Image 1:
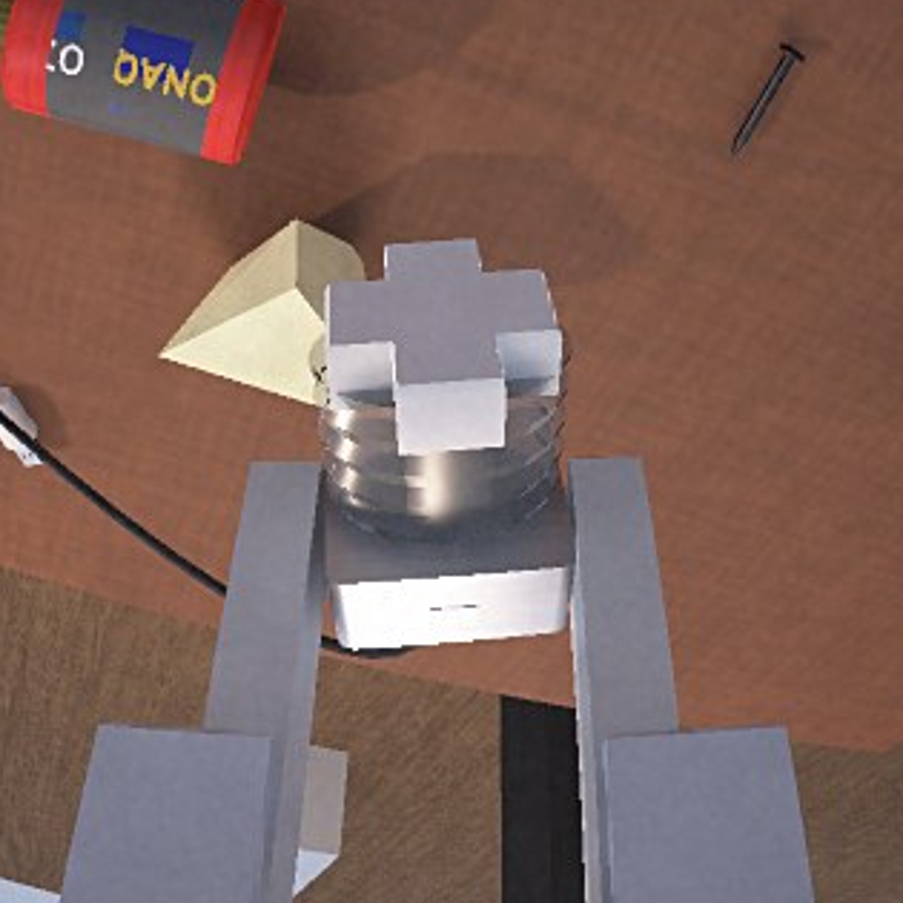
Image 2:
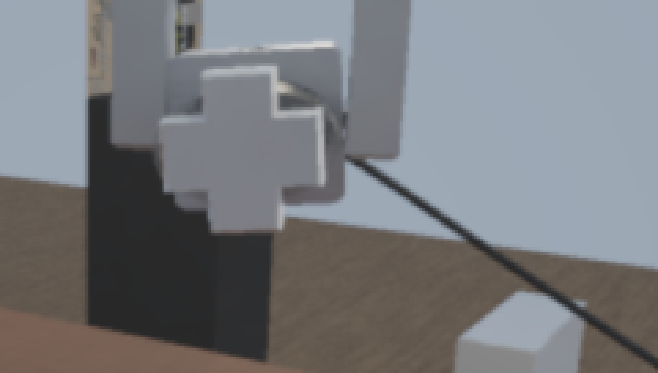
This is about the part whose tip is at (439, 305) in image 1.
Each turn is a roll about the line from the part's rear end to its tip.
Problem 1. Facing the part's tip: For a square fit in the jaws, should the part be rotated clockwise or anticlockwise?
Clockwise
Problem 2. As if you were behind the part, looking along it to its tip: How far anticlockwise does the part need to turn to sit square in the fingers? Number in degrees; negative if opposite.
5.7
